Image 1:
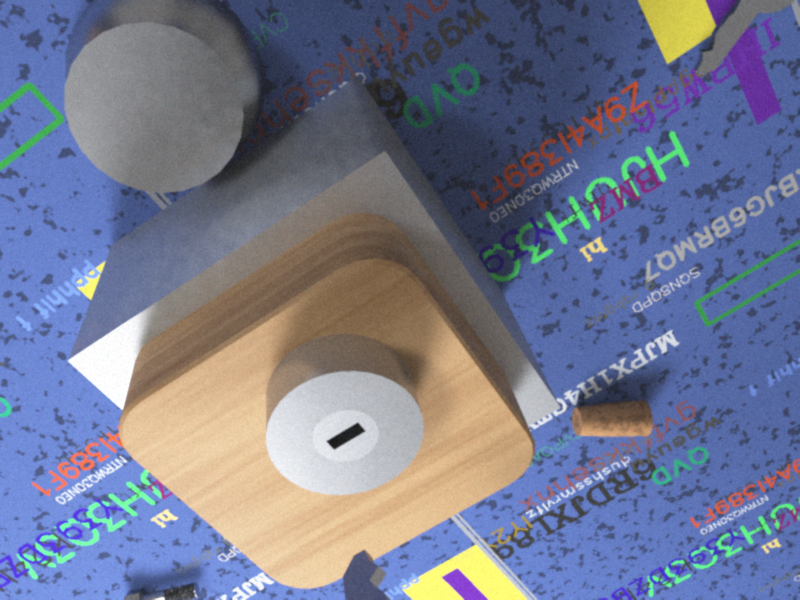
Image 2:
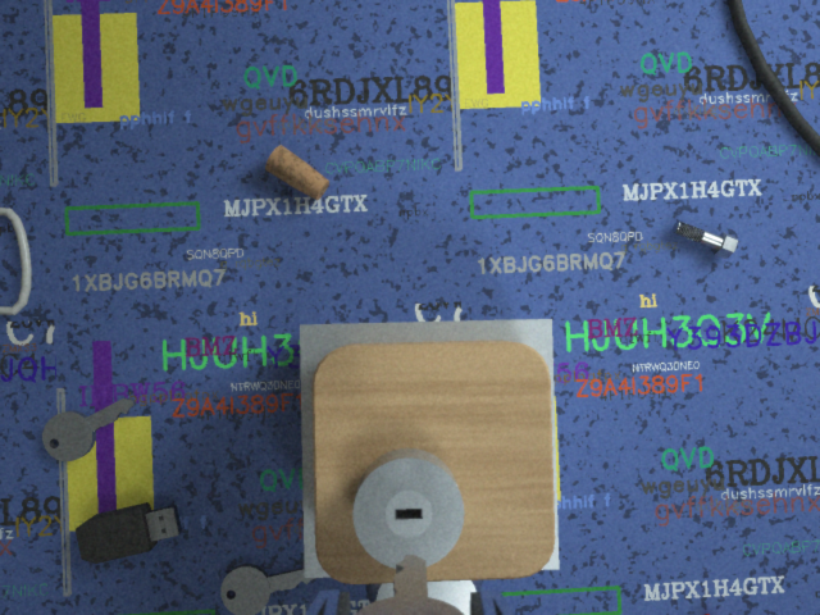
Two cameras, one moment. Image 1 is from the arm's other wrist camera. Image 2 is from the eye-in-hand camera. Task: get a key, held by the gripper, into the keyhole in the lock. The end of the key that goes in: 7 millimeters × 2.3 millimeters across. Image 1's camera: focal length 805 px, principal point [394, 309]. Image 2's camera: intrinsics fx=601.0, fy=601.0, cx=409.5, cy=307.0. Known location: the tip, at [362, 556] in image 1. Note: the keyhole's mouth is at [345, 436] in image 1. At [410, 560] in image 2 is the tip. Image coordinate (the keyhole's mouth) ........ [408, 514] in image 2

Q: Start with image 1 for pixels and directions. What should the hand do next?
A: Move the key 1 mm further from the camera. Then push it straight in.
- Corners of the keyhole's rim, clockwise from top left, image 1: [325, 441], [357, 422], [365, 431], [334, 449]
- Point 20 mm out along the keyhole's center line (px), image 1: [355, 509]
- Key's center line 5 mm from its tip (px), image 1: [366, 579]
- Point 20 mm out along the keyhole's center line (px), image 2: [410, 540]
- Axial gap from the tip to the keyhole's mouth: 31 mm
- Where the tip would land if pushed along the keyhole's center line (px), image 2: [407, 515]
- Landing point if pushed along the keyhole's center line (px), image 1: [346, 433]
